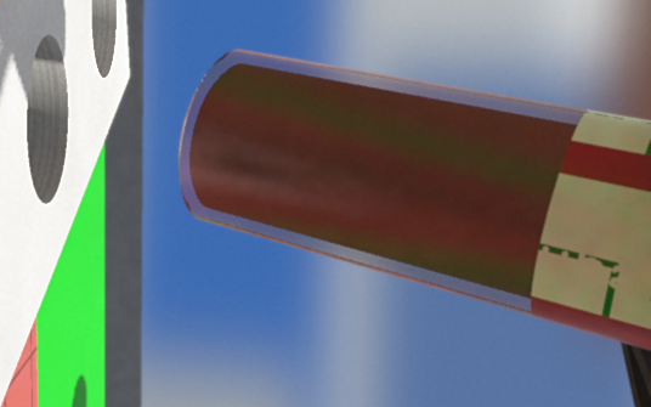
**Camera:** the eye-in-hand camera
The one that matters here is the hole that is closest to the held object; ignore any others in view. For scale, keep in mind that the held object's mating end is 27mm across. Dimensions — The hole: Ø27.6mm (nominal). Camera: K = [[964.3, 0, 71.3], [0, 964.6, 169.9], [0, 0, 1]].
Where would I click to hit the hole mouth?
[49, 119]
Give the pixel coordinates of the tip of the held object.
[218, 134]
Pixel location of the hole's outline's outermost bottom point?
[47, 203]
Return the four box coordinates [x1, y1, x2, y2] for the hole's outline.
[26, 34, 68, 203]
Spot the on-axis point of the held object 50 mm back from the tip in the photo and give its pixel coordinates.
[568, 215]
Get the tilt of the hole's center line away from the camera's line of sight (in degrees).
76 degrees
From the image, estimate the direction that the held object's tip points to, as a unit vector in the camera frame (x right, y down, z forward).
[-0.81, -0.23, 0.55]
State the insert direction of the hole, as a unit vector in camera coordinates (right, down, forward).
[-0.97, -0.03, 0.22]
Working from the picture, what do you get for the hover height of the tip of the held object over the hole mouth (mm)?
27.5 mm
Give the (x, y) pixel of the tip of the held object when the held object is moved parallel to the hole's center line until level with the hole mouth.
[46, 130]
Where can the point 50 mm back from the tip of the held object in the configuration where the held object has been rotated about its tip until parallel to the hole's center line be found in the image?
[568, 143]
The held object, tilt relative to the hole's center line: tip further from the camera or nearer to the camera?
Further
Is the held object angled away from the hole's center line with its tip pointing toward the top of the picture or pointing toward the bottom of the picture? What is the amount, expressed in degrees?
Up, 11 degrees
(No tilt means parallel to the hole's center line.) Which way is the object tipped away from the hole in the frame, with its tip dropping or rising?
rising
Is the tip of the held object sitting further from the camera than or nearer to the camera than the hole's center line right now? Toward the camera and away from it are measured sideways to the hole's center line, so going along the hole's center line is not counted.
Nearer
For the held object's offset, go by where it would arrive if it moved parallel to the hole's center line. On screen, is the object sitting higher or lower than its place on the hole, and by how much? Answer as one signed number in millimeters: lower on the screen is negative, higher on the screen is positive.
-1.8 mm
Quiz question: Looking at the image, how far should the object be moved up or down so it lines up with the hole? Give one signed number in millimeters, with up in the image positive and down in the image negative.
+1.8 mm
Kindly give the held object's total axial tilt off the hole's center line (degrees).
24 degrees
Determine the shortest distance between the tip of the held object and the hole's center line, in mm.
2.2 mm
